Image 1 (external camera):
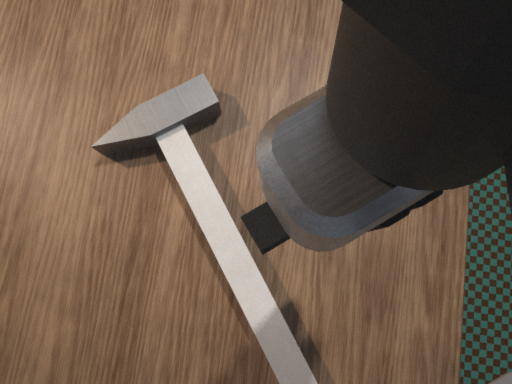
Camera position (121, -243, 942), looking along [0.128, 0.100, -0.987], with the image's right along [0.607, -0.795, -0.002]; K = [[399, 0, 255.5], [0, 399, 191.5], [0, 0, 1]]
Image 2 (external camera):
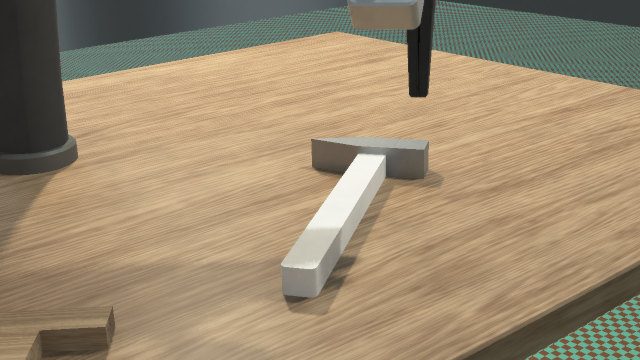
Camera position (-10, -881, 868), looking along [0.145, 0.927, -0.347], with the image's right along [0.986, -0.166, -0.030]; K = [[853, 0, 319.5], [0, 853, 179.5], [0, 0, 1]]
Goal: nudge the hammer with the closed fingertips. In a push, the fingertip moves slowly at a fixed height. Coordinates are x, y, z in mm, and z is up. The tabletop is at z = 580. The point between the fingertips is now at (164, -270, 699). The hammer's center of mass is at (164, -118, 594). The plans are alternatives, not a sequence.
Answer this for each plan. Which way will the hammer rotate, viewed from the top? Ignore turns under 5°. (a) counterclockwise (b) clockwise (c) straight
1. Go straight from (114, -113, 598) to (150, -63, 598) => b
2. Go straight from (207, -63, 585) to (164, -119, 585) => c
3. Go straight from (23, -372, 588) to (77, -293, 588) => c
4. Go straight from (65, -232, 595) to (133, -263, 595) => a
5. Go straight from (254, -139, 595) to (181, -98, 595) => a
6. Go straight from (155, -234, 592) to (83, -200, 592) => b
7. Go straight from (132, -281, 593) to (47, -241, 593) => b
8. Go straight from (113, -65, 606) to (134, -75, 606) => c
